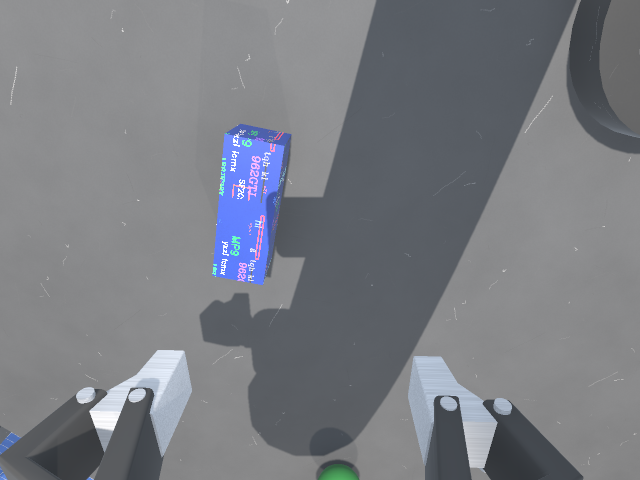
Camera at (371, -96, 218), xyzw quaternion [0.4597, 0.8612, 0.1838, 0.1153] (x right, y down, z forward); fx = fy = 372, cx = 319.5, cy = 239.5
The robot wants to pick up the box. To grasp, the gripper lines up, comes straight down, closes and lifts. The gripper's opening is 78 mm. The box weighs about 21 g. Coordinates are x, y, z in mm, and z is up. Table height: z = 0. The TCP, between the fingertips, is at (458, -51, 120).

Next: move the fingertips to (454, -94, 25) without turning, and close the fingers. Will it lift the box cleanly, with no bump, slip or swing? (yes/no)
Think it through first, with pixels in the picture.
Open fingertips: (181, 206) and (321, 208)
Their height above the table: 25 mm
Way in: clear.
The fingers overlap it by 10 mm from their tips.
Width at the pads: 32 mm
Once gripped, the pads press on it head-on.
Weight: about 21 g
Center of mass: (251, 205), 1 mm horizontally from the middle of where it's gripped
The pads can hold that.
Answer: yes

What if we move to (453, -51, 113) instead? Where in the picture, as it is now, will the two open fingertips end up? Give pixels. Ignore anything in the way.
(198, 349) and (413, 355)

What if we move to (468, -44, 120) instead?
(193, 395) and (407, 401)

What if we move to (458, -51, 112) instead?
(195, 356) and (406, 361)

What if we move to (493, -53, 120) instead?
(145, 425) and (347, 430)
